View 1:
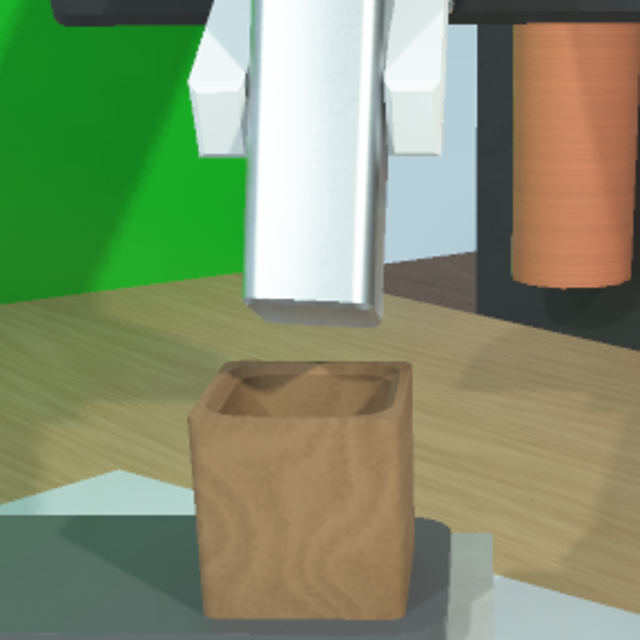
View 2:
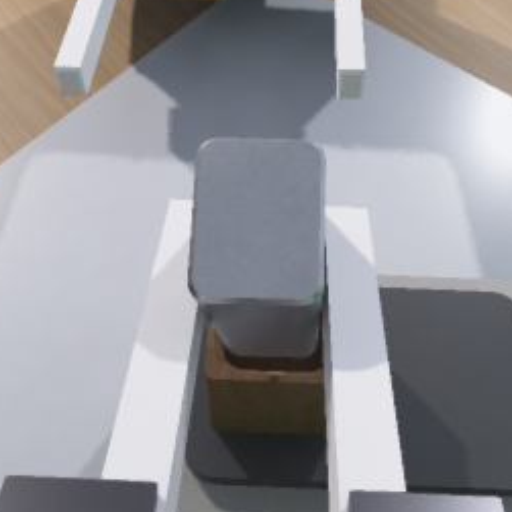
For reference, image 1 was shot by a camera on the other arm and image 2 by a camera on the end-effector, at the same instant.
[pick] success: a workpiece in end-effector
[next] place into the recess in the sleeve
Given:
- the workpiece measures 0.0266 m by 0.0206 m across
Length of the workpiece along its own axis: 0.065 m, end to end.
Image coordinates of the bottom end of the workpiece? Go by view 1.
(314, 316)

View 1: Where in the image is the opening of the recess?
(306, 387)

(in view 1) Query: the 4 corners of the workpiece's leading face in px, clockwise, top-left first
(244, 303), (366, 309), (377, 328), (267, 323)

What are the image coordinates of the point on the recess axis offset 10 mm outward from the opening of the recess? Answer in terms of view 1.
(304, 326)

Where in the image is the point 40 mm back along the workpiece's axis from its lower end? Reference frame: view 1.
(323, 61)

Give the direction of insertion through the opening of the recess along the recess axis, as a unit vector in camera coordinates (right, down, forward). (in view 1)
[0.00, 0.91, 0.42]

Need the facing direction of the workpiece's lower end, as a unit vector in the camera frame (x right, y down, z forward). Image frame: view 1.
[-0.05, 0.99, 0.12]

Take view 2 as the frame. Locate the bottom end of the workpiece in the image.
(273, 298)

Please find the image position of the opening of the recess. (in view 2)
(278, 306)

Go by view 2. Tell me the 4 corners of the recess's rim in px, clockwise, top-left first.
(228, 248), (331, 252), (332, 370), (218, 366)

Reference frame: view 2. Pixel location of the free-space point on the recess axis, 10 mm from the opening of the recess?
(279, 285)

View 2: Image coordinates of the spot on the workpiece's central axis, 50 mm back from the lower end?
(262, 242)

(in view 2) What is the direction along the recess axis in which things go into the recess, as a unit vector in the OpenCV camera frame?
[-0.03, 0.59, 0.81]

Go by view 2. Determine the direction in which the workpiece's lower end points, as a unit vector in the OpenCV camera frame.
[0.03, 0.31, 0.95]

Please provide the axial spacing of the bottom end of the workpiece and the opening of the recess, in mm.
10.8 mm

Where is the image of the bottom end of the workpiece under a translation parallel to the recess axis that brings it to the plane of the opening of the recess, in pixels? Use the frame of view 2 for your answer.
(272, 320)

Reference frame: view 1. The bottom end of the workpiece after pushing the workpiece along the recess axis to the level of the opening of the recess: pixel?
(317, 382)

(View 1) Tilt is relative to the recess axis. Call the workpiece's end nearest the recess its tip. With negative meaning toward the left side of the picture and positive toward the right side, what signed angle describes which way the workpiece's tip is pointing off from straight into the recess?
-4.7°

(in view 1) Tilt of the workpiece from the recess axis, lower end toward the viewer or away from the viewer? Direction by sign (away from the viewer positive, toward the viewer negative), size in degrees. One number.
-18.0

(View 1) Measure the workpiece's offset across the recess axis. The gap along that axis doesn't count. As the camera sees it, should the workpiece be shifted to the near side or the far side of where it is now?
the near side

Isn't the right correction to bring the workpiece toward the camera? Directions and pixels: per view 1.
Yes

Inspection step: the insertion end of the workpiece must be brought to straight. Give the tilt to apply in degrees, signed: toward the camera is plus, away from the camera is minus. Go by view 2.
18.4°

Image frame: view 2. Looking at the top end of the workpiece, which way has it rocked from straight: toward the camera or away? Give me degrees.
Toward the camera, 18.4°
